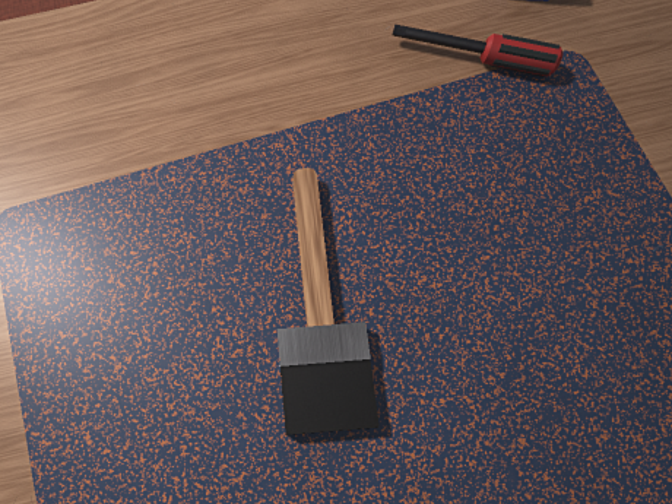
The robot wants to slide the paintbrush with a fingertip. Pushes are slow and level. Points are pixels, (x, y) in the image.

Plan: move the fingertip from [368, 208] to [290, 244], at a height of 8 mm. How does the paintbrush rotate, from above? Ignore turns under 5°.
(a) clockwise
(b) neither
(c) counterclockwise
c
